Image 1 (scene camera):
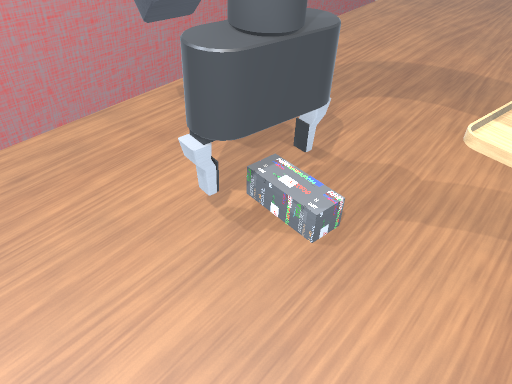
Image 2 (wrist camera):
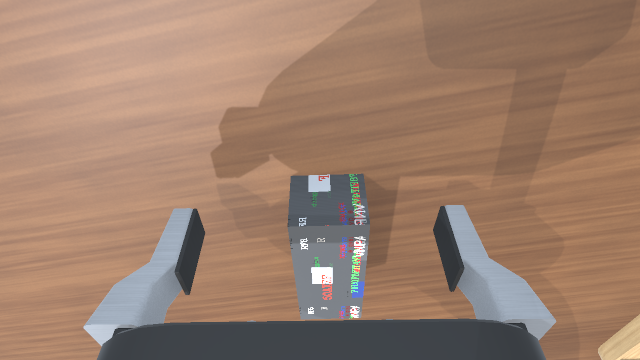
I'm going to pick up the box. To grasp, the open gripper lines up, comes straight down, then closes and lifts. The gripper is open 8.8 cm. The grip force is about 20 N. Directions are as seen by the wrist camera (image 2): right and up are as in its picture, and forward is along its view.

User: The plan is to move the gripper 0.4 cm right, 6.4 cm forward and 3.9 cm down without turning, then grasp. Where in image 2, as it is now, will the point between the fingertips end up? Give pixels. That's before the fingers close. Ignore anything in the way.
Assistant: (327, 279)

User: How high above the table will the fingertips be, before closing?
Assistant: 0.4 cm

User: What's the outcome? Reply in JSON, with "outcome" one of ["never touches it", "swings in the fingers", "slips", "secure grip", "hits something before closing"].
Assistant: {"outcome": "secure grip"}

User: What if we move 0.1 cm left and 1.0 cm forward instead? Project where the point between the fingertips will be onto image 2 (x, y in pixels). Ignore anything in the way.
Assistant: (316, 216)

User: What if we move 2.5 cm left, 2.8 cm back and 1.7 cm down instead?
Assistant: (235, 285)

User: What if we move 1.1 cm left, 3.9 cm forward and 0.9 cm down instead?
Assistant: (295, 229)

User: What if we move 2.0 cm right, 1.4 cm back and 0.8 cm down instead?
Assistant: (377, 247)
